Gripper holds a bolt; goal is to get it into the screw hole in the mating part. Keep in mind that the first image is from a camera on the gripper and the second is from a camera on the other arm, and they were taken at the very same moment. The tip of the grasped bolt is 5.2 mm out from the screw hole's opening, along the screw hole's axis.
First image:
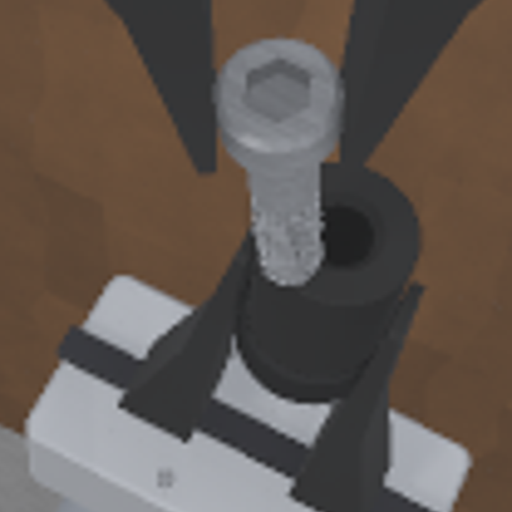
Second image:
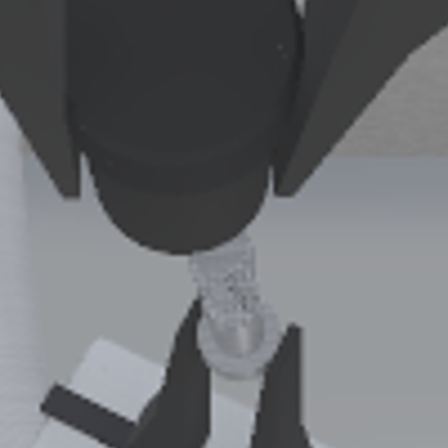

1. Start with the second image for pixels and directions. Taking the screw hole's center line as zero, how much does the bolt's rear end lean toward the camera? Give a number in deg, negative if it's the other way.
+6
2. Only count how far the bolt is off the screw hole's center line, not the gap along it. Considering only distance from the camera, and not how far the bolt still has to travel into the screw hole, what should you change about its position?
Move it farther from the camera
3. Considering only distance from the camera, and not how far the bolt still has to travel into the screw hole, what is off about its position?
It is too close to the camera
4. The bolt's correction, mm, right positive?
-6 mm
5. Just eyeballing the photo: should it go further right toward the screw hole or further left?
It should go further left.
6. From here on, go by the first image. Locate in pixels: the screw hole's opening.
(342, 230)
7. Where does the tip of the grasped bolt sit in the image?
(289, 257)
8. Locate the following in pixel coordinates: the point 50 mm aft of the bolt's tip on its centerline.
(281, 136)
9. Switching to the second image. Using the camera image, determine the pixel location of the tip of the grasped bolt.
(217, 244)
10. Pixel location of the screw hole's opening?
(181, 169)
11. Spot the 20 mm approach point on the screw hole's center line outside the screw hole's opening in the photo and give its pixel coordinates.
(183, 201)
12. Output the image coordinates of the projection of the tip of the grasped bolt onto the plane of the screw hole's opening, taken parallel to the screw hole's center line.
(218, 236)
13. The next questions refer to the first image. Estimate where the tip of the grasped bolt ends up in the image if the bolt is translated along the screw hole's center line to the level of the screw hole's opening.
(287, 268)
